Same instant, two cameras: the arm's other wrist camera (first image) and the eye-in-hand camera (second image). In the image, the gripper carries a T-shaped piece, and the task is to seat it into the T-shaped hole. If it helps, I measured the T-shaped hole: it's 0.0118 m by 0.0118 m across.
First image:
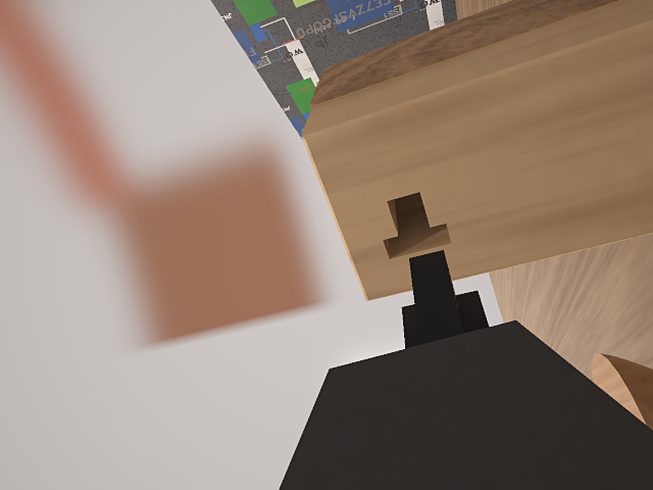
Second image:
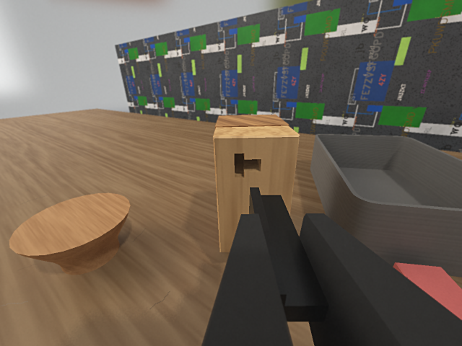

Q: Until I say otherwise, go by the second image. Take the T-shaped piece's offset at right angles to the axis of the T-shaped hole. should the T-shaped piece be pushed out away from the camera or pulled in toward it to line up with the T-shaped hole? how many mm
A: pulled in toward the camera, 3.2 mm
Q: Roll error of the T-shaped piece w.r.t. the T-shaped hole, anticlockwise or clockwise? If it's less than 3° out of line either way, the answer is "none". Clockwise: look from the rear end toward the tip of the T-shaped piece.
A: none
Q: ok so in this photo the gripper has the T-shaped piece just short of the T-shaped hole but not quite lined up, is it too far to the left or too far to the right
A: too far to the right
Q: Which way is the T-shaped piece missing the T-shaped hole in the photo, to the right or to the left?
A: It's missing it to the right.
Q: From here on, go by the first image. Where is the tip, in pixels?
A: [435, 285]
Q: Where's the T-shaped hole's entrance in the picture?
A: [411, 224]
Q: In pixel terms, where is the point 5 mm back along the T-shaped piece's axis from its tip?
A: [439, 309]
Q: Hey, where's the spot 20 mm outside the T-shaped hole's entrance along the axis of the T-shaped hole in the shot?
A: [421, 289]
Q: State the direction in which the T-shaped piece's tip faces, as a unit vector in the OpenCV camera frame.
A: [0.08, -0.51, 0.85]
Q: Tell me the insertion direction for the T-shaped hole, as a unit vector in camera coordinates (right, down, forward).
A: [0.08, -0.51, 0.85]
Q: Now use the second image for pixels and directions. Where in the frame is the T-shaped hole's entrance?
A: [247, 165]
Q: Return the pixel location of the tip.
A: [264, 200]
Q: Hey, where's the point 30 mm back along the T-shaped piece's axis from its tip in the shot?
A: [287, 281]
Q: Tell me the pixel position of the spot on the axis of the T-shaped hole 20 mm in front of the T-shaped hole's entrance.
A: [251, 187]
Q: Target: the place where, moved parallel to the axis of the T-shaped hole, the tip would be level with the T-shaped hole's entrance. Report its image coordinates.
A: [256, 170]
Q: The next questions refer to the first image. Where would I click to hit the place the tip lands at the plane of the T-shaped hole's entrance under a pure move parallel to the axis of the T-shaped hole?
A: [419, 202]
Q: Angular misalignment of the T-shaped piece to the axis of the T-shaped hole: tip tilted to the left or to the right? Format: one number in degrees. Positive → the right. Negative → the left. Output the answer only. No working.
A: 0
